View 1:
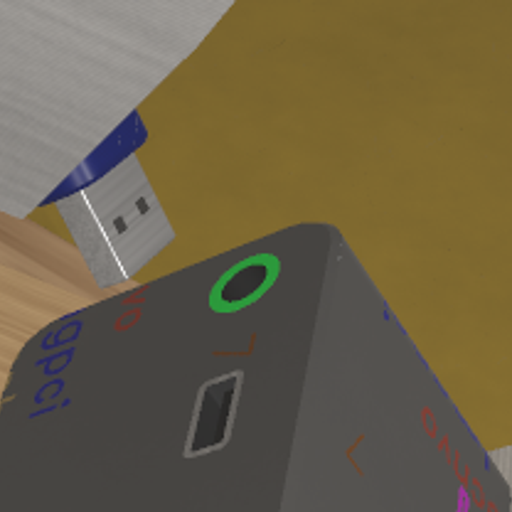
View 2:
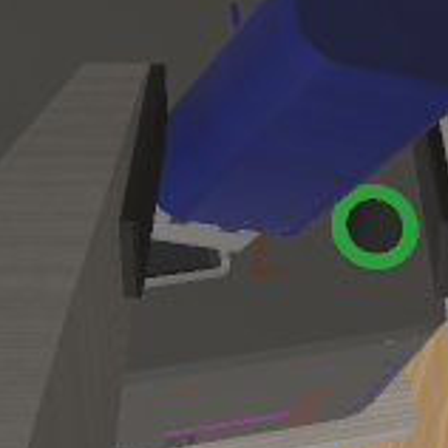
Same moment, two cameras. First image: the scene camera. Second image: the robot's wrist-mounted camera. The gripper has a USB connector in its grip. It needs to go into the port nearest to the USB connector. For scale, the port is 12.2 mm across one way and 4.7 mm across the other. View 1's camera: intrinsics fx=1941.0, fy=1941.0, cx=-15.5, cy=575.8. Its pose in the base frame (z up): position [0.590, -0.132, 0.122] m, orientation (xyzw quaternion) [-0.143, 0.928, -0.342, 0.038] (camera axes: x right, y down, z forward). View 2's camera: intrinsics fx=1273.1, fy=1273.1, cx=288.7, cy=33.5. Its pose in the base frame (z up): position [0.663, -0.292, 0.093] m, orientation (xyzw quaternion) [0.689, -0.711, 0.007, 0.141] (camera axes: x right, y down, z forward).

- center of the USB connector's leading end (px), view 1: (138, 263)
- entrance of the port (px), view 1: (214, 414)
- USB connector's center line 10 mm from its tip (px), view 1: (100, 188)
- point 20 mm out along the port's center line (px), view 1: (128, 302)
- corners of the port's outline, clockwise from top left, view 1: (205, 386), (237, 375), (222, 442), (190, 453)
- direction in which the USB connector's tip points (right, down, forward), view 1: [0.47, 0.83, 0.29]
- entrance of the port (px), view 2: (168, 256)
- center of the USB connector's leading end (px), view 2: (184, 223)
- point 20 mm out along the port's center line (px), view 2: (175, 198)
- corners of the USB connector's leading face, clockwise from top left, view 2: (129, 193), (239, 211), (239, 253), (127, 236)
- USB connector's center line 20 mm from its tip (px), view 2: (266, 144)
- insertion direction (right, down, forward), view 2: [-0.12, 0.46, 0.88]
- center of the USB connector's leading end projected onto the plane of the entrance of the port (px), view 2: (174, 291)
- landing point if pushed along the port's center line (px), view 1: (243, 403)
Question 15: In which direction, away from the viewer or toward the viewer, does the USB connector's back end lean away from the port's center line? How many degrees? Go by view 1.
15.8 deg away
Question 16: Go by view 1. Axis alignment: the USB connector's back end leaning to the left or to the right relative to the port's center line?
right
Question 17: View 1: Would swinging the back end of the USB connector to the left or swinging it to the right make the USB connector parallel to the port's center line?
left
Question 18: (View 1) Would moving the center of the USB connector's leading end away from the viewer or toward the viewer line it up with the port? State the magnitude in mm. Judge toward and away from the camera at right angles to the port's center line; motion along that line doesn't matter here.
2 mm away
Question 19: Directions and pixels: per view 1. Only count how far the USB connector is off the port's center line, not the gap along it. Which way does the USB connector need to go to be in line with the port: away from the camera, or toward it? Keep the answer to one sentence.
It needs to go away from the camera.
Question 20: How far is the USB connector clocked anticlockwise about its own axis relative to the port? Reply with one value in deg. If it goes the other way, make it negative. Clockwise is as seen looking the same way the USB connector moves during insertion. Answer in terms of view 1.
-10.6
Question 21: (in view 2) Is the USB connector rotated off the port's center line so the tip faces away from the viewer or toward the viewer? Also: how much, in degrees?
5.3 deg toward
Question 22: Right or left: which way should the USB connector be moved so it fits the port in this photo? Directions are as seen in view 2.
left
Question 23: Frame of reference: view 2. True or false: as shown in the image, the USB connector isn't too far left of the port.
True
